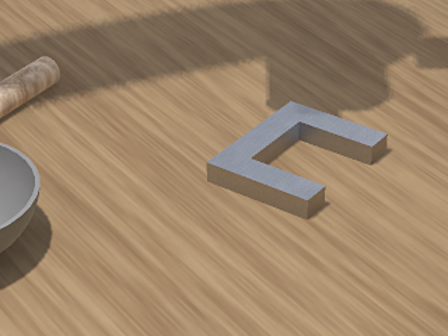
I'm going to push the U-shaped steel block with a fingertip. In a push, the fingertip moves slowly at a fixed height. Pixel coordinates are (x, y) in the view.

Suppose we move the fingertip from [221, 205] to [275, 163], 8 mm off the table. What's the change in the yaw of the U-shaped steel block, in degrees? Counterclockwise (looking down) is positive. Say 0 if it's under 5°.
0
